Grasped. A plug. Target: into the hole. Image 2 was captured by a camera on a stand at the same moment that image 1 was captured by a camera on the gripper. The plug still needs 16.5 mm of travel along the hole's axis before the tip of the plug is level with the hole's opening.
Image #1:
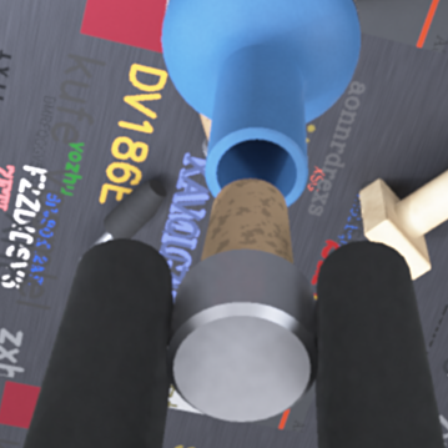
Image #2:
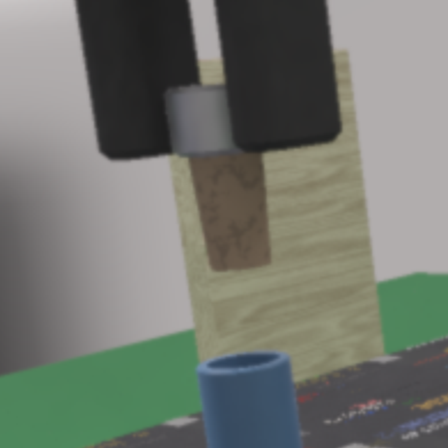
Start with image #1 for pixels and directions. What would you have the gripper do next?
Move the plug 0.8 mm right and 4.1 mm away from the camera. Then push it straight in.
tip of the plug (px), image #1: (249, 210)
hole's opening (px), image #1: (256, 174)
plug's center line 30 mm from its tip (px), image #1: (242, 357)
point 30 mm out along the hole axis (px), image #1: (252, 294)
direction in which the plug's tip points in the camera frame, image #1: [-0.03, -0.40, 0.92]
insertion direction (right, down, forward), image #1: [-0.03, -0.40, 0.91]
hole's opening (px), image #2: (243, 360)
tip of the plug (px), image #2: (241, 266)
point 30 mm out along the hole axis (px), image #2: (219, 193)
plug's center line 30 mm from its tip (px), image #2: (217, 96)
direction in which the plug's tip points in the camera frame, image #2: [0.09, 0.97, 0.24]
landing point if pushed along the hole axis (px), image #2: (253, 355)
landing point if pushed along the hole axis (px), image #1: (252, 151)
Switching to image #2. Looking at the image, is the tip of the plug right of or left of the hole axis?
right
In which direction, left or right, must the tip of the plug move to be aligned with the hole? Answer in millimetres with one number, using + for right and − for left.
-2.0
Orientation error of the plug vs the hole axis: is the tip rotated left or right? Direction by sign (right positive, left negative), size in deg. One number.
0
